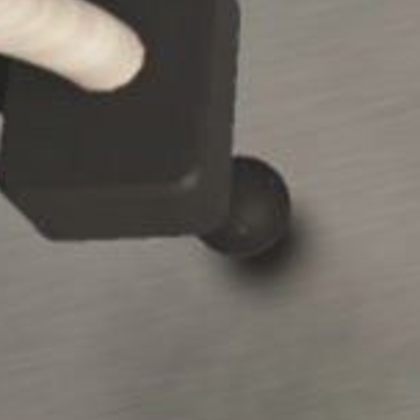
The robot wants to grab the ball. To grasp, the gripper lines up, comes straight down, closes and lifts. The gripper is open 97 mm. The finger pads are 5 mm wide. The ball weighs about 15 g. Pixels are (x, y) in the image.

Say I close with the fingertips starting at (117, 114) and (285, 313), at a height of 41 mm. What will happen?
The fingers miss it, and close on air.
